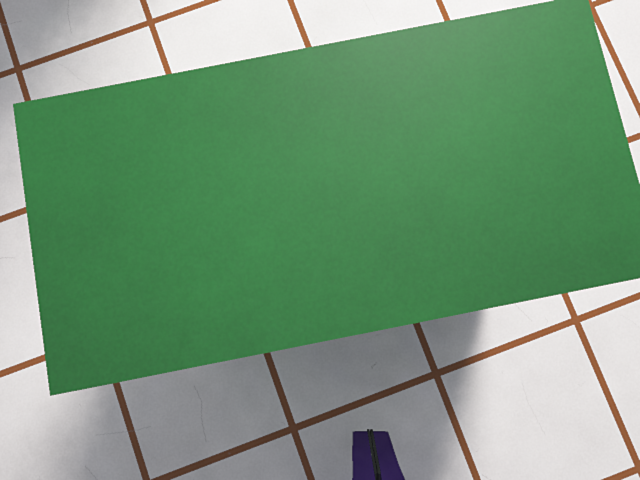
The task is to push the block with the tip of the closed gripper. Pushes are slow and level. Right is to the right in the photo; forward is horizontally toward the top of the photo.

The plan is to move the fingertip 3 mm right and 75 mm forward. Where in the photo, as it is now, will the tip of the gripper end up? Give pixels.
(375, 212)

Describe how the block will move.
It slides, and turns counterclockwise by about 25° (seen from above).

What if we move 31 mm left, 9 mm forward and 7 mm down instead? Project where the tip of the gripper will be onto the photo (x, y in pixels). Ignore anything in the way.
(277, 402)
